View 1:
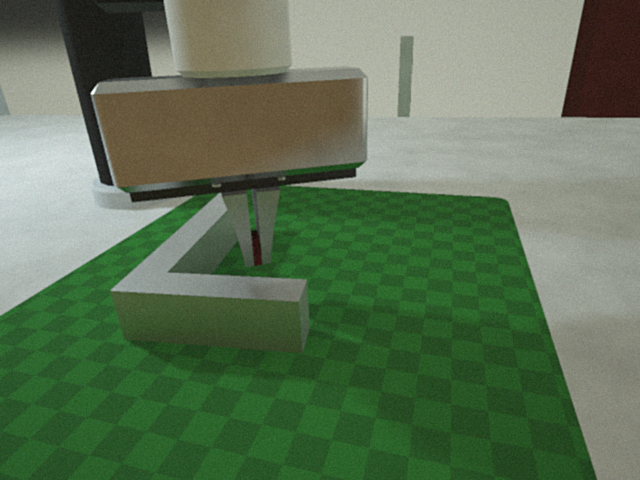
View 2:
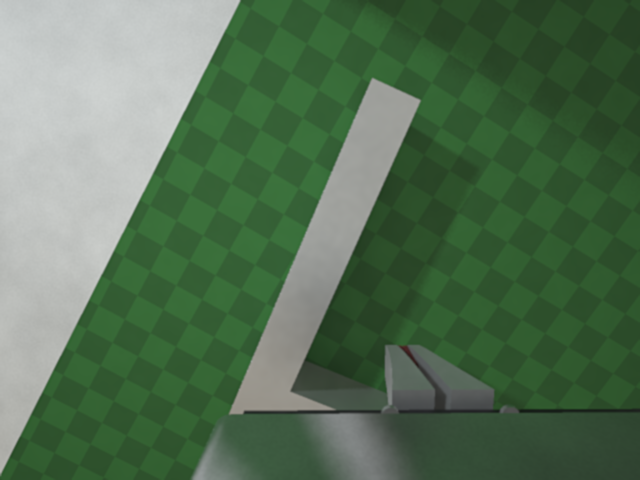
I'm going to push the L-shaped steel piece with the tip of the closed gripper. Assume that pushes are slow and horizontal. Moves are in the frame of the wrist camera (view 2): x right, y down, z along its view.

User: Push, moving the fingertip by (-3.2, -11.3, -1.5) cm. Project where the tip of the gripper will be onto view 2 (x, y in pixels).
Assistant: (333, 95)

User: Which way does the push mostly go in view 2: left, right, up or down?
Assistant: up

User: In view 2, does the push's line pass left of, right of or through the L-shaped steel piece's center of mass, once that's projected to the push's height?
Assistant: Right of it

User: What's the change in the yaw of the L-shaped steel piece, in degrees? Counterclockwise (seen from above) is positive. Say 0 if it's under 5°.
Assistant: 18

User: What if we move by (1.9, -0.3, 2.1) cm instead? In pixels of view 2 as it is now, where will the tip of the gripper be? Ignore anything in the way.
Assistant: (427, 337)
